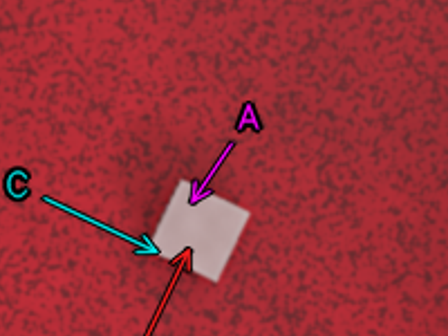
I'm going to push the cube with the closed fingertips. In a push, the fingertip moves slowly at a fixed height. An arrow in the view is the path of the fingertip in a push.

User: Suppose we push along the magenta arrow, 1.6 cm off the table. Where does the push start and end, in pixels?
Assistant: From (231, 143) to (192, 201)

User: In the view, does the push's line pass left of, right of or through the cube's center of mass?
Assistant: Left of it

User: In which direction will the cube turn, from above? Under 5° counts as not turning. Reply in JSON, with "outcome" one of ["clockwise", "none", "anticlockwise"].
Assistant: {"outcome": "anticlockwise"}
